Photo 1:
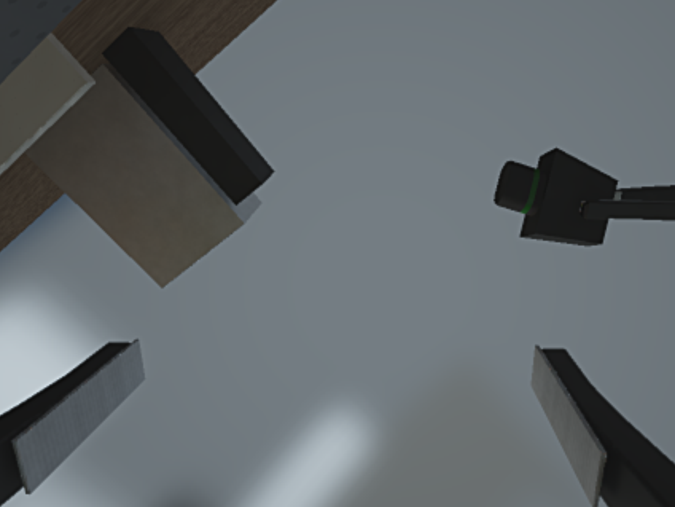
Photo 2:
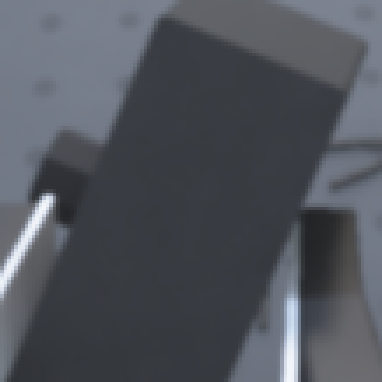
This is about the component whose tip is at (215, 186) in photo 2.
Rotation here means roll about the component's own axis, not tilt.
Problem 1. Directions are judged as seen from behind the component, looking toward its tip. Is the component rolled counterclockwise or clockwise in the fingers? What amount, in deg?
clockwise, 22°
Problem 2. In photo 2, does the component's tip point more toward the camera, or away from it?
away
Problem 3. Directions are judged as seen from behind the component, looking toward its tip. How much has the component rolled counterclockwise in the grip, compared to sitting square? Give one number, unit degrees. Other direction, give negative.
-22
